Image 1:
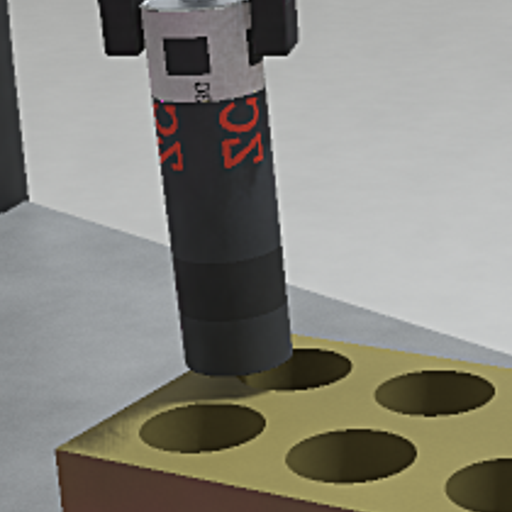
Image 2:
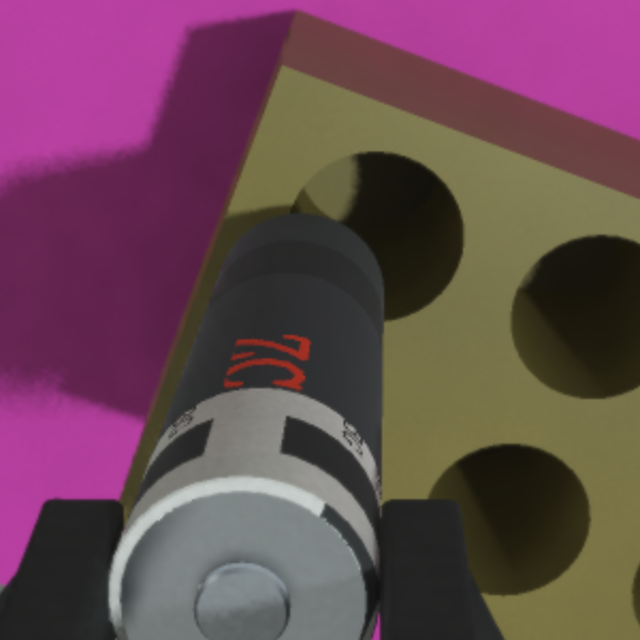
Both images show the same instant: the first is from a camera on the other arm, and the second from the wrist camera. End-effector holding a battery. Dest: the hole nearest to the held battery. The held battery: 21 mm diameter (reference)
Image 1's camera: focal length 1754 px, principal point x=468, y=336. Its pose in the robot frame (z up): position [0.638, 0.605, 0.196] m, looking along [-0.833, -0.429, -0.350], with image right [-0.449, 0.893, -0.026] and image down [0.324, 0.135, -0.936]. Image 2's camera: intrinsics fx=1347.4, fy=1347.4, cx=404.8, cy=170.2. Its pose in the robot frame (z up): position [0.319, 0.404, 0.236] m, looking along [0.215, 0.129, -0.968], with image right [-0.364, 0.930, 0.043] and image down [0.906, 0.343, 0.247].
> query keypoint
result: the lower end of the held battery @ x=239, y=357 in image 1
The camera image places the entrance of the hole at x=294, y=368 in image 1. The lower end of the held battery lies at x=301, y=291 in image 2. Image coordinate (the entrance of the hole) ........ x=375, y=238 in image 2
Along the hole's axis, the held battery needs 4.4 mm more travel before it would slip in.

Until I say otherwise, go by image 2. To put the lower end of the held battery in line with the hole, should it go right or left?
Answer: Right

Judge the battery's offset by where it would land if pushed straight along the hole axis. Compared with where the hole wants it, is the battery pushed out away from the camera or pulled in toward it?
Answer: Pushed out

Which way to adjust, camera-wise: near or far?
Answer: Near.
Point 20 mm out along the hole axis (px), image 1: x=287, y=273
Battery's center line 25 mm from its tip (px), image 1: x=225, y=235
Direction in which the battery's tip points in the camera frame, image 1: [0.06, 0.93, 0.35]
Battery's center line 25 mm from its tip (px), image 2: x=286, y=369
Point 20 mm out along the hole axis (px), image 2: x=379, y=289
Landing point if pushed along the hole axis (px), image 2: x=302, y=280
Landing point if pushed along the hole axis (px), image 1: x=240, y=378
